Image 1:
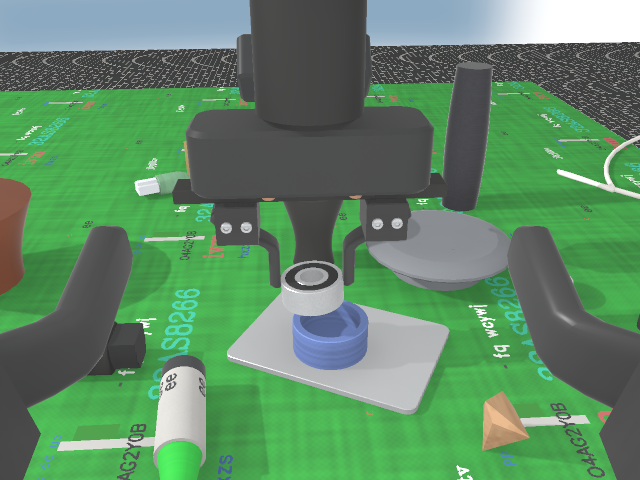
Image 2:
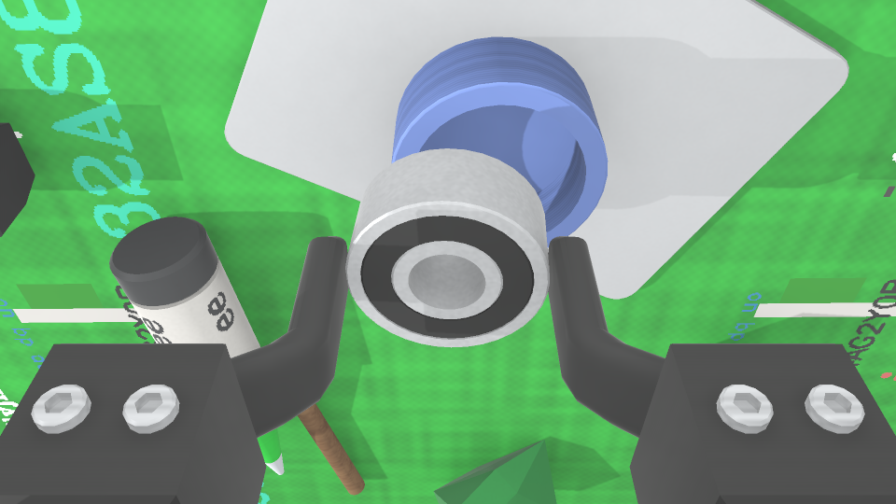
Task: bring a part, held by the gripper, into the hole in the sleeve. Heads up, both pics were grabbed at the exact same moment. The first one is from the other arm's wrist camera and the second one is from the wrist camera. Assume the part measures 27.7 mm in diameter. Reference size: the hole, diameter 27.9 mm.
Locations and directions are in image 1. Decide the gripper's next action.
Swing the part's back end 3.2° right, pivoting on its leading end. Shift the part 7.7 mm right. Then push it straight in.

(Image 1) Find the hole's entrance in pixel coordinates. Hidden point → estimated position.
(330,318)

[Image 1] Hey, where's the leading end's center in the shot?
(313,298)

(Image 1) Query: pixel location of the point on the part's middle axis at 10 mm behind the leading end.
(311,279)

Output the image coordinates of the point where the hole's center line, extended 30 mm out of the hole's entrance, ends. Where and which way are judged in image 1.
(330,262)

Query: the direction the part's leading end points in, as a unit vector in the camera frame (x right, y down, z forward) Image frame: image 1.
[0.06, 0.88, 0.47]

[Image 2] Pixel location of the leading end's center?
(451,227)

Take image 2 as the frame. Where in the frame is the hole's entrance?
(498,181)

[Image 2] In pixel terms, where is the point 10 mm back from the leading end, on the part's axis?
(447,274)

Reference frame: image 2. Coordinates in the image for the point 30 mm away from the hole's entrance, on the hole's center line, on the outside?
(512,321)

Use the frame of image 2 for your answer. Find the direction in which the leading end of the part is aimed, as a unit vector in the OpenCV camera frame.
[0.06, -0.67, 0.74]

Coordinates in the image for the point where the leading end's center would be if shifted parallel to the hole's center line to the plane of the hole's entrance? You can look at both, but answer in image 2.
(451,181)

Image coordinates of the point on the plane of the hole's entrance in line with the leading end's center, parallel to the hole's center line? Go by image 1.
(313,319)

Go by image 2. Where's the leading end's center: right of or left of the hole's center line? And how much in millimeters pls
7.7 mm left
